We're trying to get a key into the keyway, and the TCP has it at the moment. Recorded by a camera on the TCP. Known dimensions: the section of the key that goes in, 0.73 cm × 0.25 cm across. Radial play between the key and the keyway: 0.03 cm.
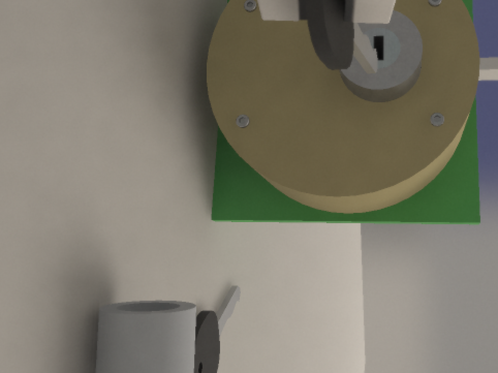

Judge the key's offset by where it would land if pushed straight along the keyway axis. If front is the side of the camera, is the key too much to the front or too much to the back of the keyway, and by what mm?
Too much to the front, 9 mm.

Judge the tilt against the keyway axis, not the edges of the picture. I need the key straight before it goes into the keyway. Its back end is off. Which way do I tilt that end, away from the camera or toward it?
Away from the camera.

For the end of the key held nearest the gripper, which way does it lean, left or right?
left

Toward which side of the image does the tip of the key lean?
Right

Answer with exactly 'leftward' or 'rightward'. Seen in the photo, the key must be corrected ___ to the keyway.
rightward

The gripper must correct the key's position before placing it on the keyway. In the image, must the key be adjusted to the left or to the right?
To the right

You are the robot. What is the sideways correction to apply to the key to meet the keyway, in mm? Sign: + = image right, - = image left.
+2 mm
